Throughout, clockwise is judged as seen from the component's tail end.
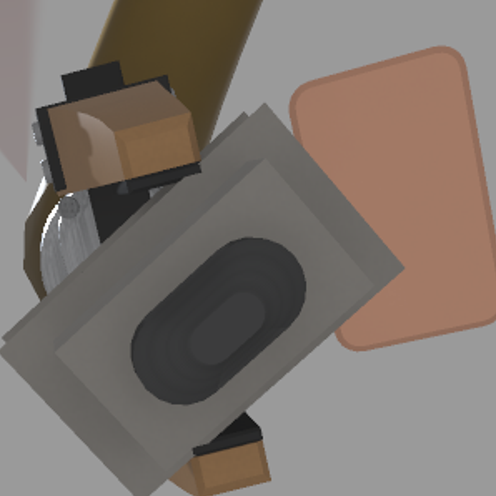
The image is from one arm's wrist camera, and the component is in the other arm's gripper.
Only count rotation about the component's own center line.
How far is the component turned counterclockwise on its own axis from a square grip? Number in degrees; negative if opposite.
-28.6
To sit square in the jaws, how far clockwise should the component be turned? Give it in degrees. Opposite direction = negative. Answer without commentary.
-28.6
